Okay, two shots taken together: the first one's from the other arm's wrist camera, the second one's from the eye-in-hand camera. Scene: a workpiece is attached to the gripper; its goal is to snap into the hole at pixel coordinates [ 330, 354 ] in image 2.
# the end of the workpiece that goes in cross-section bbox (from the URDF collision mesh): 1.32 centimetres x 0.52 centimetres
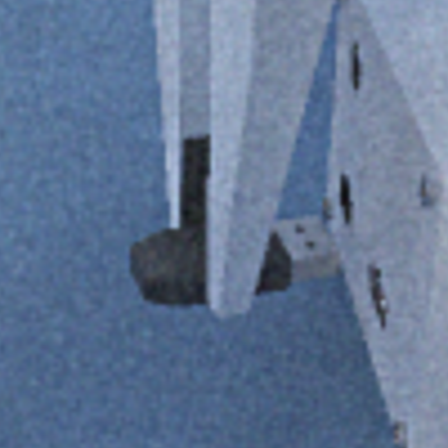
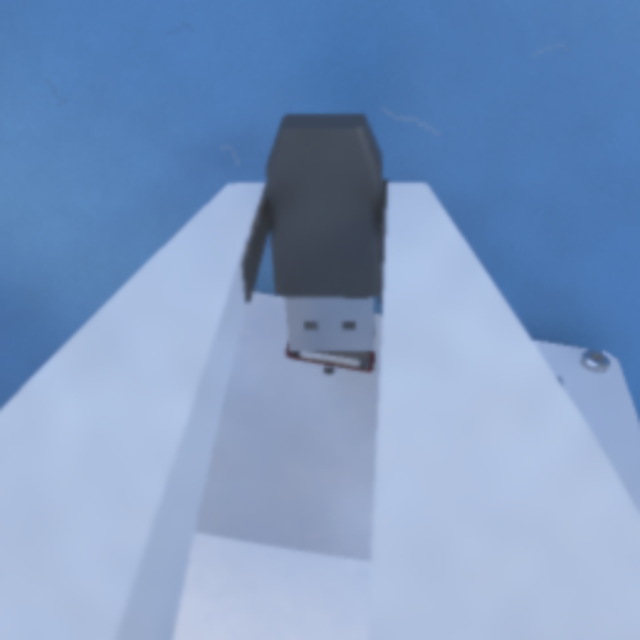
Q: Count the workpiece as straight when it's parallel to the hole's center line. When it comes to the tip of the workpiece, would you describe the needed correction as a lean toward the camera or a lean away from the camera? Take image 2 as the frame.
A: Toward
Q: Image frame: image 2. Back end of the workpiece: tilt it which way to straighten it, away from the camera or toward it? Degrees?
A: Away from the camera, 3°
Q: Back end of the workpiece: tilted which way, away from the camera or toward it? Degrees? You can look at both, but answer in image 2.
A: Toward the camera, 3°
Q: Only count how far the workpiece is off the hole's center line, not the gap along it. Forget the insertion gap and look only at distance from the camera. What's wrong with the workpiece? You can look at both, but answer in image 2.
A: Too close to the camera.
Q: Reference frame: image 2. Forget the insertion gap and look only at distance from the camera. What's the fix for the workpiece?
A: Move it away from the camera.
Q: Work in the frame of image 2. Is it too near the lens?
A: Yes
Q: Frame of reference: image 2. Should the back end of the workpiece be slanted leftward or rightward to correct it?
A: It should be slanted rightward.
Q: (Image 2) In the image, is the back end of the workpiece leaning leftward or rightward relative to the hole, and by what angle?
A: Leftward, 11°
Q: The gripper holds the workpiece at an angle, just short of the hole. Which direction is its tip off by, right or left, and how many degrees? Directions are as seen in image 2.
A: Right, 11 degrees
